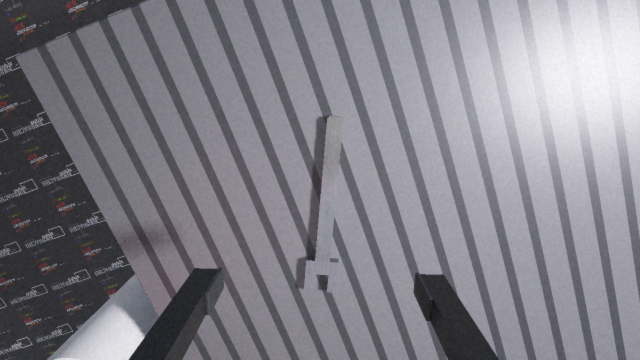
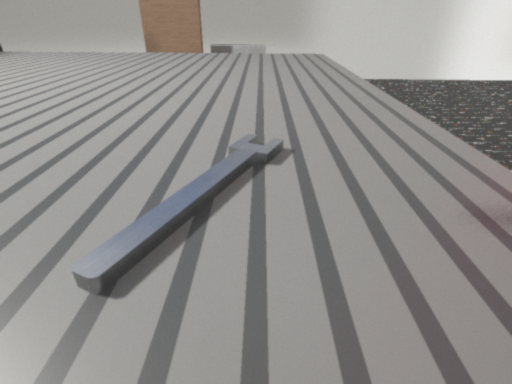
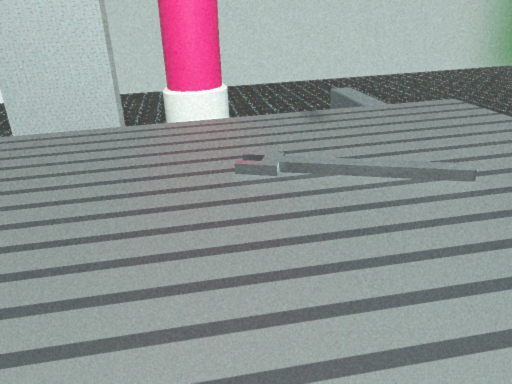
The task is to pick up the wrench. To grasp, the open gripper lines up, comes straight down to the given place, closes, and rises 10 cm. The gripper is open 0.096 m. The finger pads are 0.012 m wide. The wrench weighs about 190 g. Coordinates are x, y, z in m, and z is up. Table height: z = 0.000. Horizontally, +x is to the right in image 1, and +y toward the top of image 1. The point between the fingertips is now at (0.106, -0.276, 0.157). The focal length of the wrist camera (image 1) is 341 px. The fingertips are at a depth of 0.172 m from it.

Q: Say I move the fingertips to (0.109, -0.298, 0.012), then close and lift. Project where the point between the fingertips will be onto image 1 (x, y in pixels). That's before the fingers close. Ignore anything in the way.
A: (323, 217)

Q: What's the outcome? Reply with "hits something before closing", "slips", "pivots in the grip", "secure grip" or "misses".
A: misses

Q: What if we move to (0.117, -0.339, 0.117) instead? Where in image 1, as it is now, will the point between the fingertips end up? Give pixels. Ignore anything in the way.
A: (335, 331)

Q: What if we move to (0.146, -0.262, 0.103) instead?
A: (381, 215)
